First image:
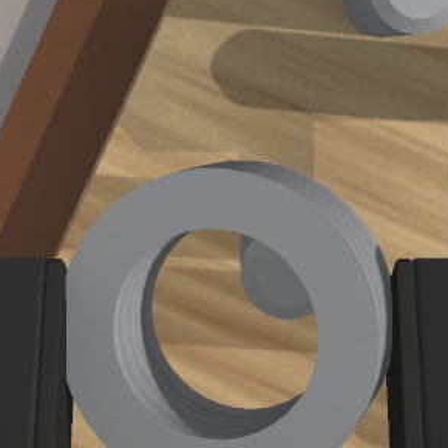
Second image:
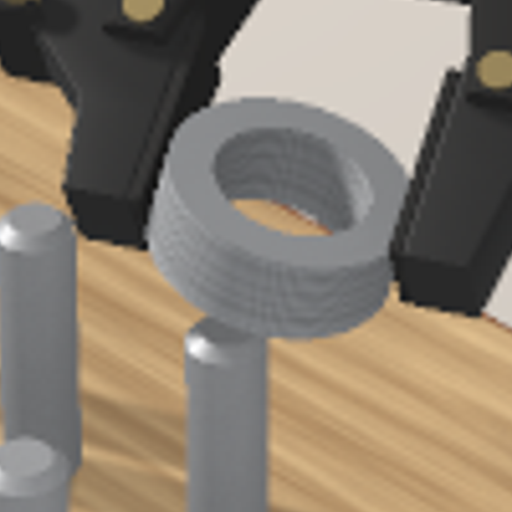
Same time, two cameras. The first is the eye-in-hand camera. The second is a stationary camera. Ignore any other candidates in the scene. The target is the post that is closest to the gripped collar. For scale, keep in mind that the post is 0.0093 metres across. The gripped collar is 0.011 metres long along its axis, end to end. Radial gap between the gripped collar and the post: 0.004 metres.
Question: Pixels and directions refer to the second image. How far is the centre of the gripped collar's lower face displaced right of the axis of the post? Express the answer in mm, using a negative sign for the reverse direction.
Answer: 4.6
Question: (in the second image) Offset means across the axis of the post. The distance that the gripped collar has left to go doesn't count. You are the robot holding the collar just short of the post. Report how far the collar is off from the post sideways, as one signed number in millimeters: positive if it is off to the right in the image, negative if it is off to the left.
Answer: +4.6 mm
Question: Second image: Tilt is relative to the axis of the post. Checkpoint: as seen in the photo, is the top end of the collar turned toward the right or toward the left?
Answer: right
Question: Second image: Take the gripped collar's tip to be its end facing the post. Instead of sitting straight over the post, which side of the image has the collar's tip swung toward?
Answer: Left
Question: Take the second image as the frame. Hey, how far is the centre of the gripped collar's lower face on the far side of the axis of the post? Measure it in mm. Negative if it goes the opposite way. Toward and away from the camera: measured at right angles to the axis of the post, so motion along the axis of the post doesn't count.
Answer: 0.2
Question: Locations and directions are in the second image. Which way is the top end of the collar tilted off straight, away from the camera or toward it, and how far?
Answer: Toward the camera, 6 degrees
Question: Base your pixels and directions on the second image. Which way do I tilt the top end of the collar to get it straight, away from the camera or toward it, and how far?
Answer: Away from the camera, 6 degrees
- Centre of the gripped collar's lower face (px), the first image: (244, 312)
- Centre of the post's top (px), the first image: (288, 274)
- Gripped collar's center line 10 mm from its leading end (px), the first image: (215, 332)
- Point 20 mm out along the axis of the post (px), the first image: (297, 314)
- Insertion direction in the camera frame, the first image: [0.00, -0.03, 1.00]
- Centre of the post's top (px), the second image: (227, 328)
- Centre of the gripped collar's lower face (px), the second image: (269, 253)
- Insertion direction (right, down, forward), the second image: [-0.02, 0.86, 0.51]
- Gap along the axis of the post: 9.9 mm
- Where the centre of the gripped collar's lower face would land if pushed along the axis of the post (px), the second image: (269, 327)
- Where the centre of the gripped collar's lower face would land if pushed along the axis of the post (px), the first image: (244, 292)
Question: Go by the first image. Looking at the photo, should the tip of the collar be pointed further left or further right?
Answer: It should be pointed further left.
